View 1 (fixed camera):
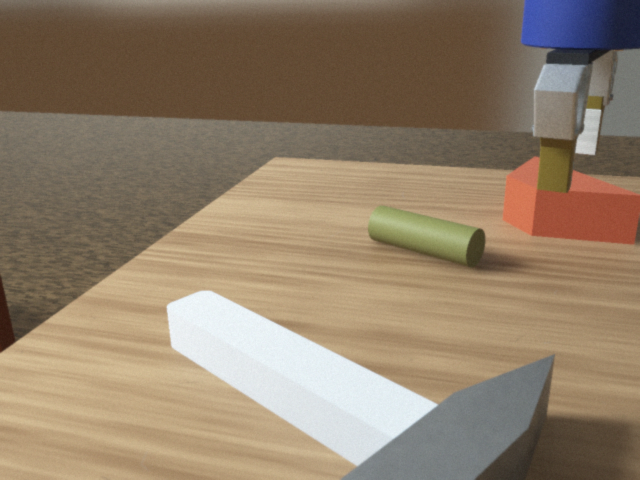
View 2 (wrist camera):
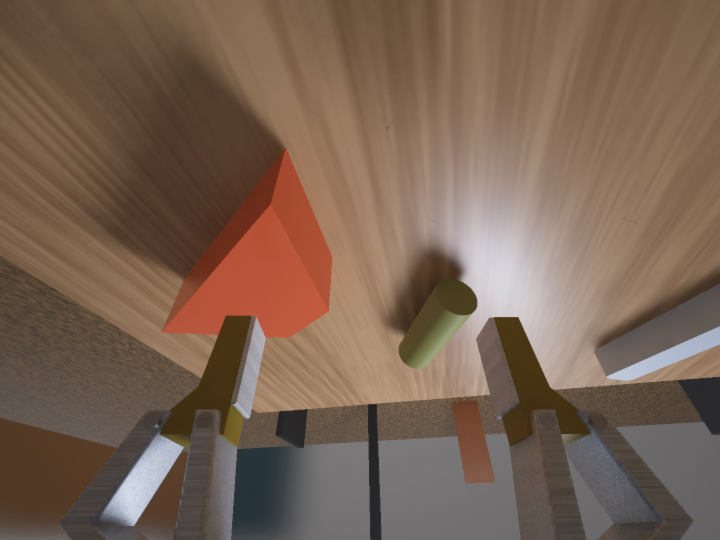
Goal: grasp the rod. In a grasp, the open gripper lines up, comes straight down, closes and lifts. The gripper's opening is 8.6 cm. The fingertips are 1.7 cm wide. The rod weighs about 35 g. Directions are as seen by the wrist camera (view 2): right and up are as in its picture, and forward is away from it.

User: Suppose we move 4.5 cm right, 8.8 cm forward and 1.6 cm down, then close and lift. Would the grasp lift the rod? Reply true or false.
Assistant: true

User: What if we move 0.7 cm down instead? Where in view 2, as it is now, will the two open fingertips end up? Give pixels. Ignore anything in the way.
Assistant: (261, 345) and (481, 346)
